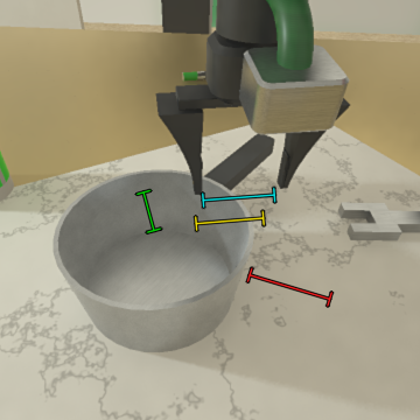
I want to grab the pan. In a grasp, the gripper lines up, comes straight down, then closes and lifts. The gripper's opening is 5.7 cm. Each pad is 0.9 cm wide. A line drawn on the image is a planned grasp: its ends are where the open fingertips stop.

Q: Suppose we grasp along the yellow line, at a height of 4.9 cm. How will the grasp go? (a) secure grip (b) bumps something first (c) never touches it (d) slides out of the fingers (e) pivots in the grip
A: e
